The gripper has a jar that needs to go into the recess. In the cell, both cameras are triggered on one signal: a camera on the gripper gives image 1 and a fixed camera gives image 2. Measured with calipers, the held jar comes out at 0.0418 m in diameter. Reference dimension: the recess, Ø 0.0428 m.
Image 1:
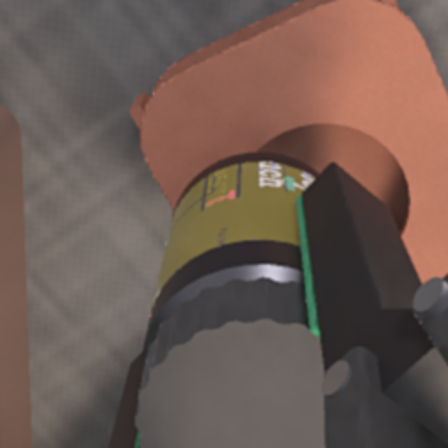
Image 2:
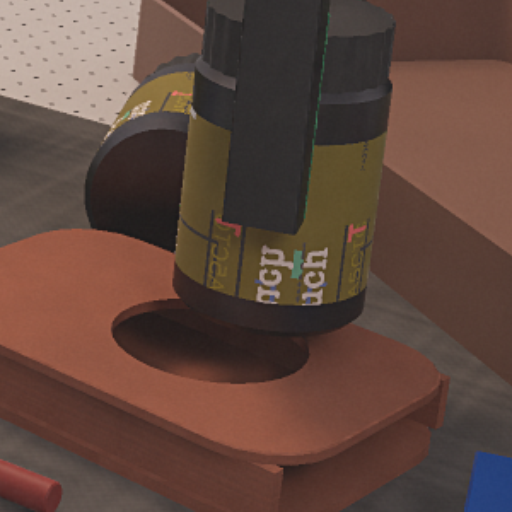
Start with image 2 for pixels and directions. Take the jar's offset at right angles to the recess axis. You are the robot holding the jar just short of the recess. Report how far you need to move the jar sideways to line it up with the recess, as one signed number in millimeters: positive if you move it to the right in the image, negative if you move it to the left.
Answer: -11.0 mm
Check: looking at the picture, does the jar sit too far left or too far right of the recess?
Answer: Too far right
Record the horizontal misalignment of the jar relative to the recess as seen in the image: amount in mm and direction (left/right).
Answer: 11.0 mm right
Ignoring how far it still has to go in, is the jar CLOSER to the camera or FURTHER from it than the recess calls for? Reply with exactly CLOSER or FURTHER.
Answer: FURTHER
